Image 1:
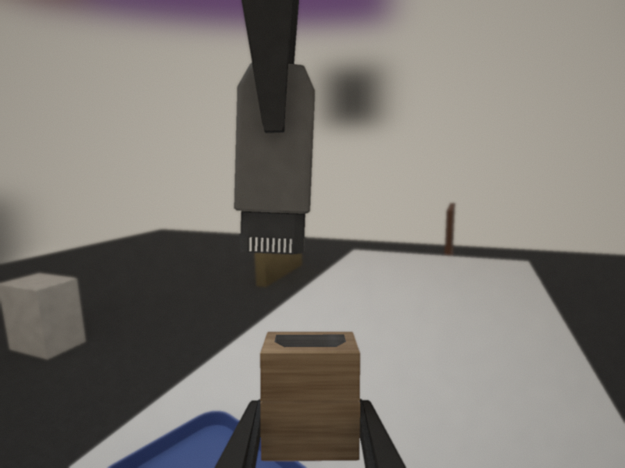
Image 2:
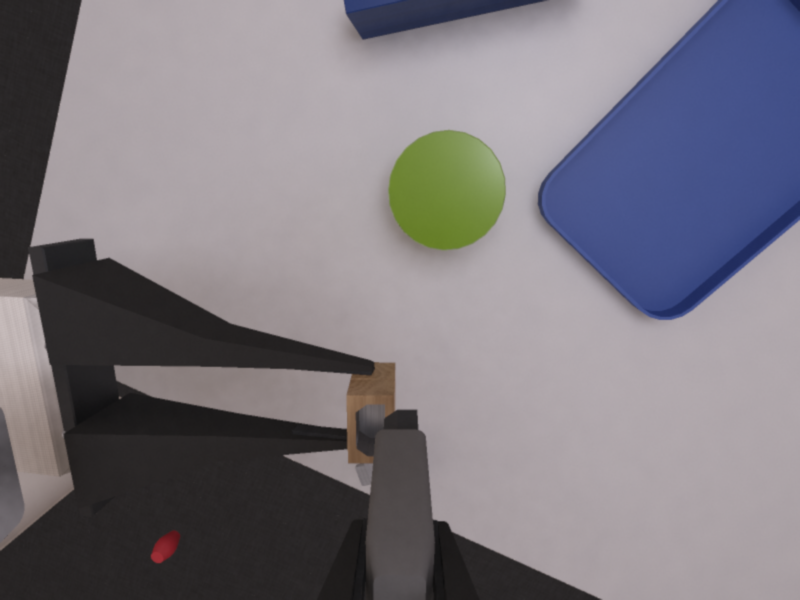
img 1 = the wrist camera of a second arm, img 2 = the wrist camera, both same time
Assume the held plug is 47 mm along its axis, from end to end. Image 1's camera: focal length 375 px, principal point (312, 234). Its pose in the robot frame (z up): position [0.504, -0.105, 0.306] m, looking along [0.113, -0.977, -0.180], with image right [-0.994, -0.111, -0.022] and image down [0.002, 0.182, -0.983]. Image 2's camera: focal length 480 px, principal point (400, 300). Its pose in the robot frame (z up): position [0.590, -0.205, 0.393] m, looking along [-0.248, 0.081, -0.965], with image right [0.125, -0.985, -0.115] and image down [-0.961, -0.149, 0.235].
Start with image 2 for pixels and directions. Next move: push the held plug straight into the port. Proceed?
Not yet. Tilt the held plug's tail end 2.4 deg towards the camera, pivoting on its tip. Move the held plug 8 mm left and 11 mm away from the camera. Then slide it straight in.
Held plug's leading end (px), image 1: (272, 251)
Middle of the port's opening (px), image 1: (310, 340)
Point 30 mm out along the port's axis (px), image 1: (310, 219)
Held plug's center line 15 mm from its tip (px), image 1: (273, 195)
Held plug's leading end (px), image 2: (400, 438)
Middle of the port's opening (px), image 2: (370, 430)
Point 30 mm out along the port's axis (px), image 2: (362, 495)
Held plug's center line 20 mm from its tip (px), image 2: (400, 492)
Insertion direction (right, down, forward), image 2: [0.01, -0.26, 0.97]
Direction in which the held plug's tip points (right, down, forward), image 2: [0.00, -0.30, 0.95]
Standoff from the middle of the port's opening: 21 mm
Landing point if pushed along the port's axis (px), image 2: (400, 400)
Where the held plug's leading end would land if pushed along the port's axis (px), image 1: (272, 328)
